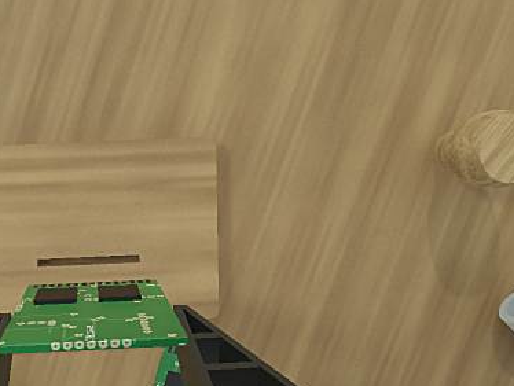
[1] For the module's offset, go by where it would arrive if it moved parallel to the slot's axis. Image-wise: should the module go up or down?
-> Down

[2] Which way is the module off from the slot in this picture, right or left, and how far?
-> Right, 1 mm
